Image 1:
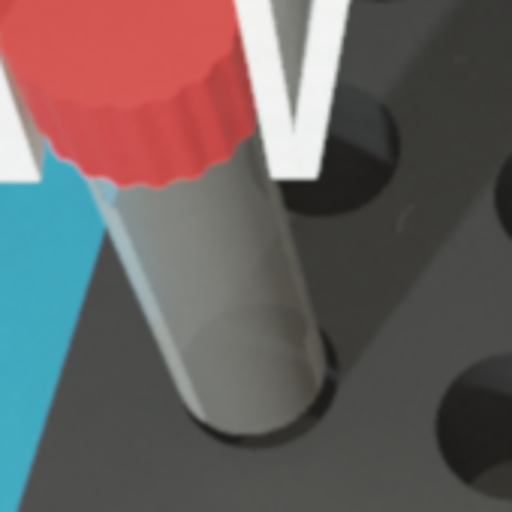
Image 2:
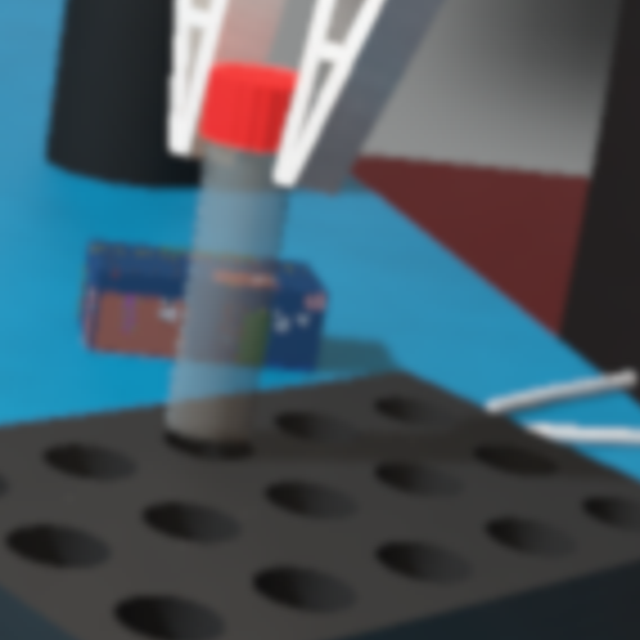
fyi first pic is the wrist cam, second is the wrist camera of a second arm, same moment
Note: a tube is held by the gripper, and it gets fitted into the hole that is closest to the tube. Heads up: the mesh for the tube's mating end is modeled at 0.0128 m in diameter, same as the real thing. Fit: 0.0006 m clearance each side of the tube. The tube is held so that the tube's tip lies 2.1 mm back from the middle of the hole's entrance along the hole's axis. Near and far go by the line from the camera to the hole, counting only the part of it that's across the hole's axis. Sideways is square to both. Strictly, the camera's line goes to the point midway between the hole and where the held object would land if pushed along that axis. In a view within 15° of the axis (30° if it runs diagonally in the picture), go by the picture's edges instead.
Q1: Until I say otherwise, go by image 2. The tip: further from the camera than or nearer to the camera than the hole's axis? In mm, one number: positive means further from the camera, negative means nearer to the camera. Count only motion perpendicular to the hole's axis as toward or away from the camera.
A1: 0

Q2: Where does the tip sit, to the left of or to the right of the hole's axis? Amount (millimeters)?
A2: 0 mm

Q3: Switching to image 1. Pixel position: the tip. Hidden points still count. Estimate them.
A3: (252, 370)

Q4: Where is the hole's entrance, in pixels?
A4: (259, 375)

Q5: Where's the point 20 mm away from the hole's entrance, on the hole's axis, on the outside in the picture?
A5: (221, 268)

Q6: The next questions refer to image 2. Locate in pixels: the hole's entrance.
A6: (208, 443)

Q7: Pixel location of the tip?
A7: (207, 431)

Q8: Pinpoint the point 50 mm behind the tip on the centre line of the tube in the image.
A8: (258, 110)

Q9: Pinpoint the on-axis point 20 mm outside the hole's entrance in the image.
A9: (229, 319)

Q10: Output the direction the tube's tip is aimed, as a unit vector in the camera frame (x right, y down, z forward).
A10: [-0.11, 0.95, 0.30]

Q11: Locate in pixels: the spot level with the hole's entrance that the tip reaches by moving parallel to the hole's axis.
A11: (205, 443)

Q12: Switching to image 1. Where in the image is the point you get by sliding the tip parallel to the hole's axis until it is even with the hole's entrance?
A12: (255, 380)
